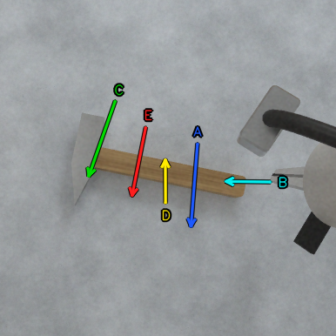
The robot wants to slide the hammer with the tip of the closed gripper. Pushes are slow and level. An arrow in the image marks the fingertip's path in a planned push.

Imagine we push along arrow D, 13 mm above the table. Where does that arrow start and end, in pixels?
From [165, 202] to [165, 160]

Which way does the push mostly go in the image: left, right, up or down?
up

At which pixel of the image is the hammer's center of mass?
[94, 154]

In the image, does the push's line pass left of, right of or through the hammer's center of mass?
Right of it

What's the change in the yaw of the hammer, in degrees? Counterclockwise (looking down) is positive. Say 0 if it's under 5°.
19
